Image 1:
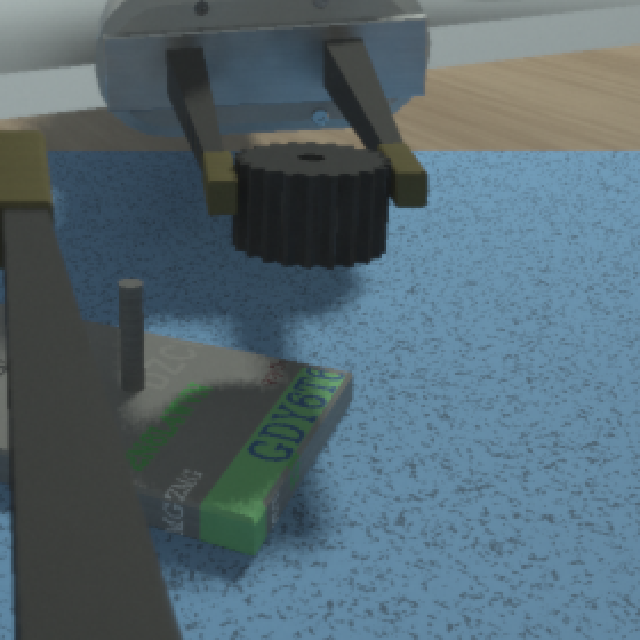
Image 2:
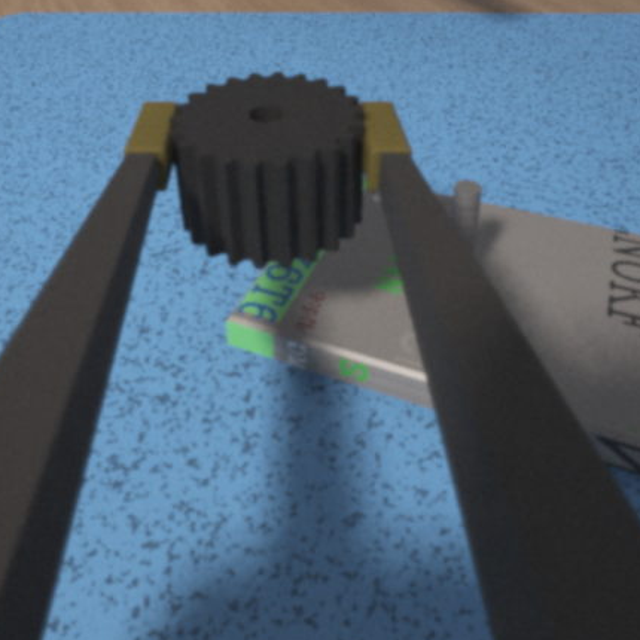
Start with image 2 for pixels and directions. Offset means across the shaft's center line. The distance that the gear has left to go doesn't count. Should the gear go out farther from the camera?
Yes
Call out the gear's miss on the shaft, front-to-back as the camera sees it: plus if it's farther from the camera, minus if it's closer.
-18 mm
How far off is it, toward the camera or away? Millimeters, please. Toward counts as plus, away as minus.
+18 mm
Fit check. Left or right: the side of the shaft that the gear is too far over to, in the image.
Left
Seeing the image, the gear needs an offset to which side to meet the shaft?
The right
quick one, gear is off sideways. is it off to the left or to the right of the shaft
to the left
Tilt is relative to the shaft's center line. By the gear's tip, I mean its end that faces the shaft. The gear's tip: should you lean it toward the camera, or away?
toward
